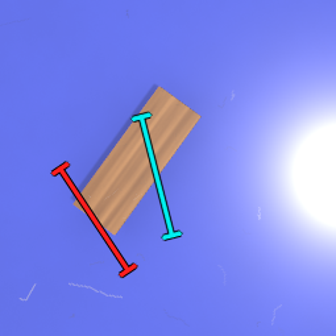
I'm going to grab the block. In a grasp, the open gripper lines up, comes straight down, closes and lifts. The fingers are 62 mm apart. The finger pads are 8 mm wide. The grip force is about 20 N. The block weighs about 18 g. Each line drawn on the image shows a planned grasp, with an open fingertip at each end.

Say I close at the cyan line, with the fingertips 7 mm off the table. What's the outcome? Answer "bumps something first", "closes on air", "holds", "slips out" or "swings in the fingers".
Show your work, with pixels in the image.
Open fingertips: (141, 116) and (171, 235)
Way in: a finger hits the block at (135, 118).
Answer: bumps something first
